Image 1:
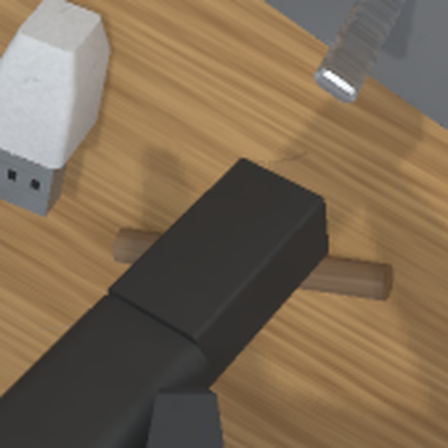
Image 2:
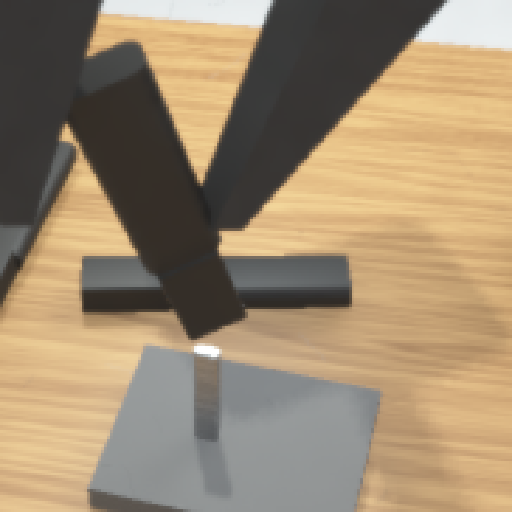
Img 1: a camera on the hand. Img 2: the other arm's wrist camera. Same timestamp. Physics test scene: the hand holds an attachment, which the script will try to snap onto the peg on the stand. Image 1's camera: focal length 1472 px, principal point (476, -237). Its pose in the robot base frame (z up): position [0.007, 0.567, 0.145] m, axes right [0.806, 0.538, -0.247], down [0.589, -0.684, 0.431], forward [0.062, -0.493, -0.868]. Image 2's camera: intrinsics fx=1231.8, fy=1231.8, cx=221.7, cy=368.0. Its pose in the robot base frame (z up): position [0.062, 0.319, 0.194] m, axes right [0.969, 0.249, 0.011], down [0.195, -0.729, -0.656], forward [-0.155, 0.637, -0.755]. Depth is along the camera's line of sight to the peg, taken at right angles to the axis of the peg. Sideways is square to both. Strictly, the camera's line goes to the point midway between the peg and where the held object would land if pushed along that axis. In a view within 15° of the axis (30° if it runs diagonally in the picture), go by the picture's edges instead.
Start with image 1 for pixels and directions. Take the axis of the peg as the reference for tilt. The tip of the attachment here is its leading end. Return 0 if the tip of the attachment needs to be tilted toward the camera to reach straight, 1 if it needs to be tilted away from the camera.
1

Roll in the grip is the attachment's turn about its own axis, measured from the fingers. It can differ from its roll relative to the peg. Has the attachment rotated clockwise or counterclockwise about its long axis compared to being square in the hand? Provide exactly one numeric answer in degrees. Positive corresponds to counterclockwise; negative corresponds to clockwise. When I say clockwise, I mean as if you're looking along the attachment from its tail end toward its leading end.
3.0

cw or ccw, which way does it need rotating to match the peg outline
cw

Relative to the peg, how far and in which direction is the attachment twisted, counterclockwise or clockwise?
It's twisted 31.9° counterclockwise.

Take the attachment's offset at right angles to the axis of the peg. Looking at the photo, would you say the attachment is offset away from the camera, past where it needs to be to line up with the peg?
Yes

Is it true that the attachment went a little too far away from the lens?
Yes

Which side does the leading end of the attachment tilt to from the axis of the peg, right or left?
Right
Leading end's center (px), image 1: (286, 203)
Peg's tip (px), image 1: (333, 89)
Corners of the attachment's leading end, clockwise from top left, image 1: (241, 153), (327, 196), (331, 253), (247, 209)
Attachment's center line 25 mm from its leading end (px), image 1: (103, 396)
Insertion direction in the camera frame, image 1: [0.25, -0.43, 0.87]
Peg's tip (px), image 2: (207, 350)
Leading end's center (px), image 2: (212, 313)
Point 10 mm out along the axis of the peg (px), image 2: (207, 311)
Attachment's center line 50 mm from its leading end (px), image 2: (116, 112)
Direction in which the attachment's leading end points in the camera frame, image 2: [0.25, 0.50, 0.83]
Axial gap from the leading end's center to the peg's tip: 13.4 mm
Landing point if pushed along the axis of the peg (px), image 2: (212, 365)
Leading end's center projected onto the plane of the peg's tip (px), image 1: (332, 115)
